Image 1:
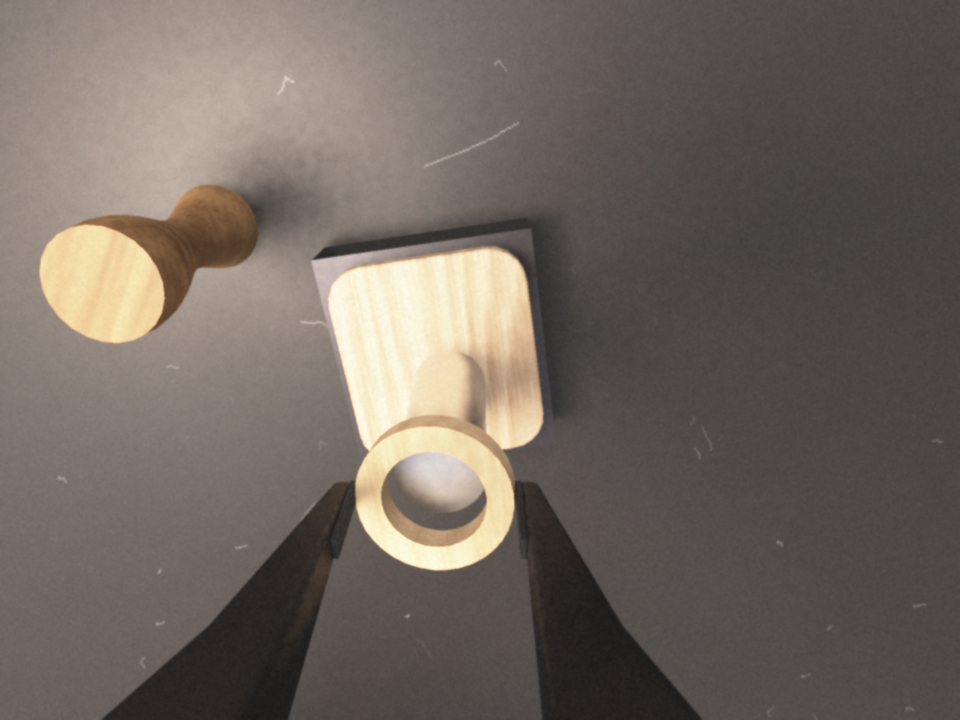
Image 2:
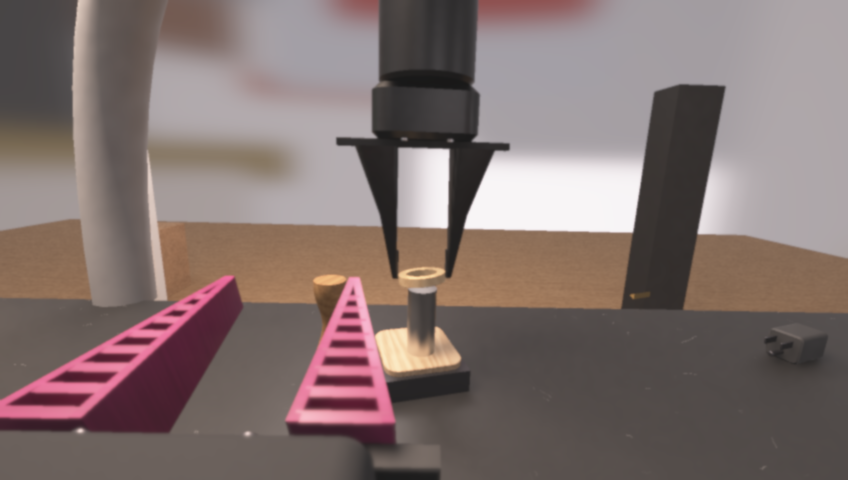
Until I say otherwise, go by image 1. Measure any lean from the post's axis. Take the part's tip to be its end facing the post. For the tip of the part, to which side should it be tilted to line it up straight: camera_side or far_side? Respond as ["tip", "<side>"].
["tip", "camera_side"]
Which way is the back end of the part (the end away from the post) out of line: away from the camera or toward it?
Toward it
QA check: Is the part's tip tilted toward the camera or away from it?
The tip is tilted 4° away from the camera.
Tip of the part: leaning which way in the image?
Right
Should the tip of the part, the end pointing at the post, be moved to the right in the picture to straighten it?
No
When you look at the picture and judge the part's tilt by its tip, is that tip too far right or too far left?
The tip is too far right.
